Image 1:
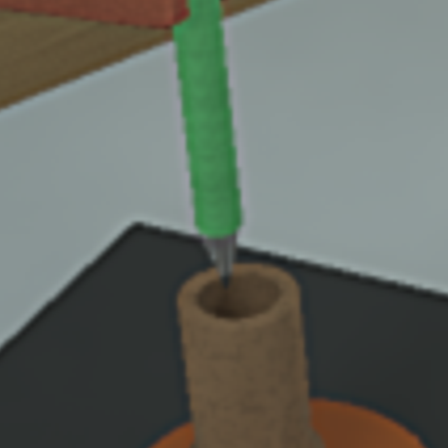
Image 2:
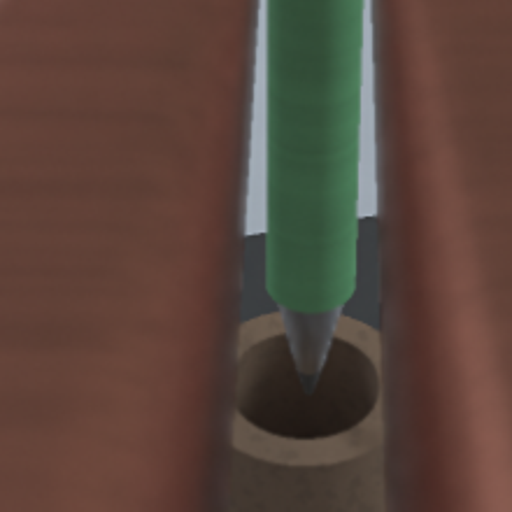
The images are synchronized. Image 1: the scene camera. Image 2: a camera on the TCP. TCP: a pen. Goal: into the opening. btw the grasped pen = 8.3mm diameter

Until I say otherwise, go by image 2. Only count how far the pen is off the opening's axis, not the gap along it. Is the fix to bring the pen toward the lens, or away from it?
Away from the lens, 2.4 mm.

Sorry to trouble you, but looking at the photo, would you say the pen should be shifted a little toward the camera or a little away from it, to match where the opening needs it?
away
